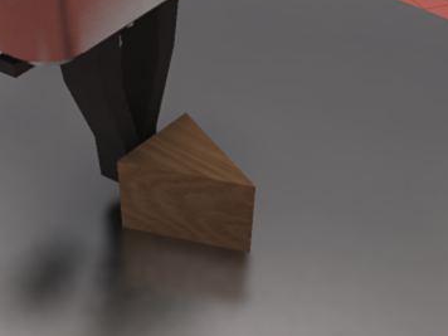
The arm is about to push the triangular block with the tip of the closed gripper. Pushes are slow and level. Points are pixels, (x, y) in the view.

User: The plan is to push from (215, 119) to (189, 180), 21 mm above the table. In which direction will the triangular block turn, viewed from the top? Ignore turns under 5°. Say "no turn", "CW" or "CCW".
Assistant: CCW
